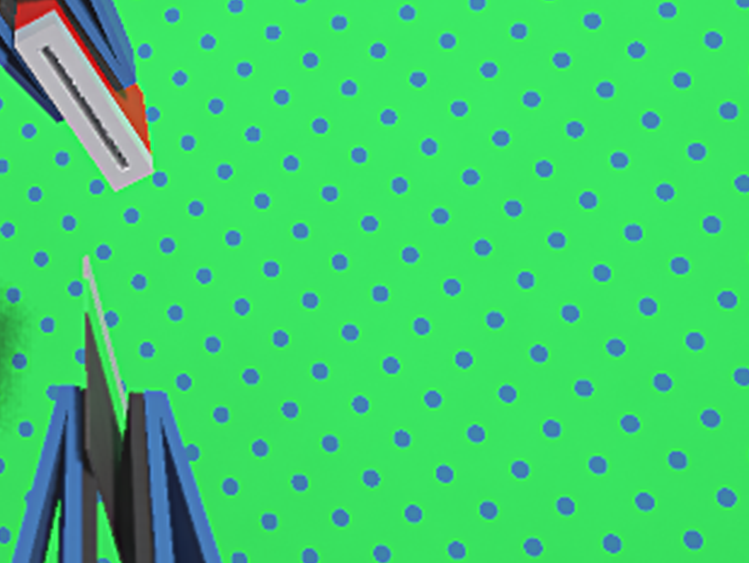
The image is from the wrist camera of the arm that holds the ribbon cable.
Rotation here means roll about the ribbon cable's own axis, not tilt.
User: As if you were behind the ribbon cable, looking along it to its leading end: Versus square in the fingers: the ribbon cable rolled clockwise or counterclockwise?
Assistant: counterclockwise
